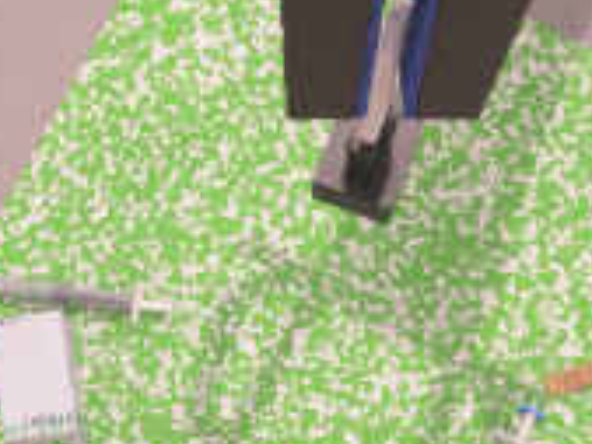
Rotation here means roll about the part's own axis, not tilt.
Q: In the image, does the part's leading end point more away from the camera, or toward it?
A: away
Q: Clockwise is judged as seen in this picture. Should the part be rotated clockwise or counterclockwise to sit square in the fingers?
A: counterclockwise
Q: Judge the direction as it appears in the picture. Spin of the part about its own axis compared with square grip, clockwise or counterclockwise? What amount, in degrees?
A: clockwise, 22°
